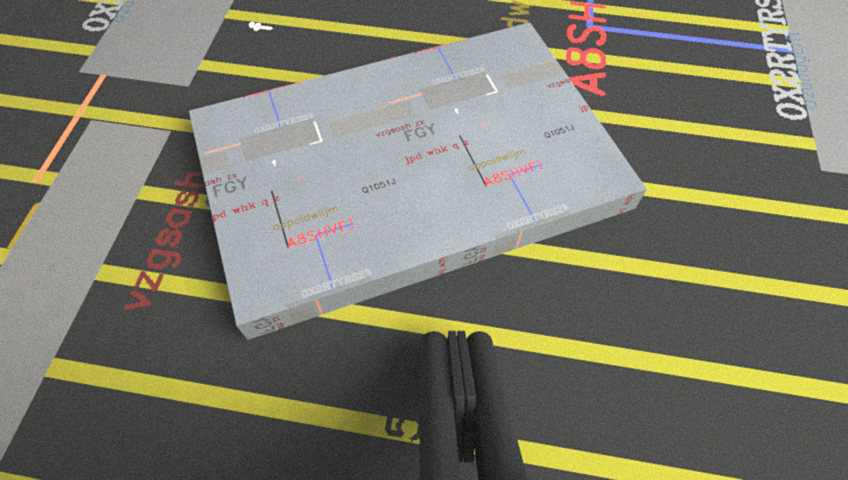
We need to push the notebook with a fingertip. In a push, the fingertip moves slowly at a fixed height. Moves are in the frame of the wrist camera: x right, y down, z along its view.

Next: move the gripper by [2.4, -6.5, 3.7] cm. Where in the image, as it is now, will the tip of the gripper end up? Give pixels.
[516, 154]

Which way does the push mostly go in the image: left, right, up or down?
up

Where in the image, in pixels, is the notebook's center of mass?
[408, 158]

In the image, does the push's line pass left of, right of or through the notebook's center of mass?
Right of it

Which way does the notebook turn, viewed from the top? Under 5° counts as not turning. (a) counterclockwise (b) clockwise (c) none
a
